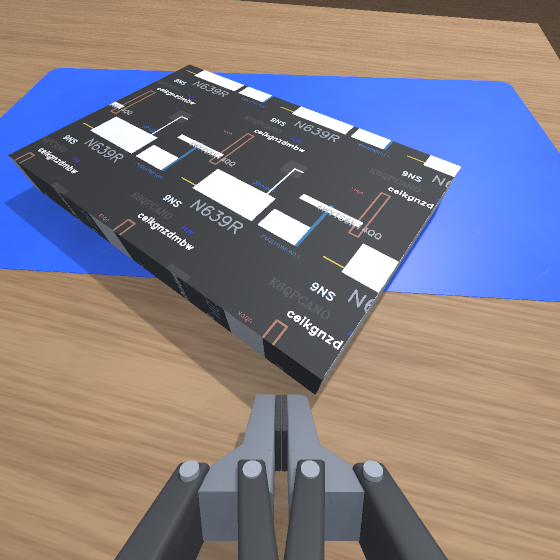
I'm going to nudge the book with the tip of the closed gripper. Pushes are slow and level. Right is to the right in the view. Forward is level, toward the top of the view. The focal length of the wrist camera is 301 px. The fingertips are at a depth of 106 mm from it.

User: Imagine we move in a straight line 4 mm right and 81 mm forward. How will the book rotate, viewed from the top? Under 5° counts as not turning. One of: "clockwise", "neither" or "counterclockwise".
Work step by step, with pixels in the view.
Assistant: The push goes from (281, 413) to (289, 237).
In the view, it goes mostly up.
The center of mass is at (232, 177). Projected to the push's height, it's at (233, 182).
The push's line passes right of the center of mass.
Pushing up, right of the center of mass, turns it counterclockwise.
Answer: counterclockwise
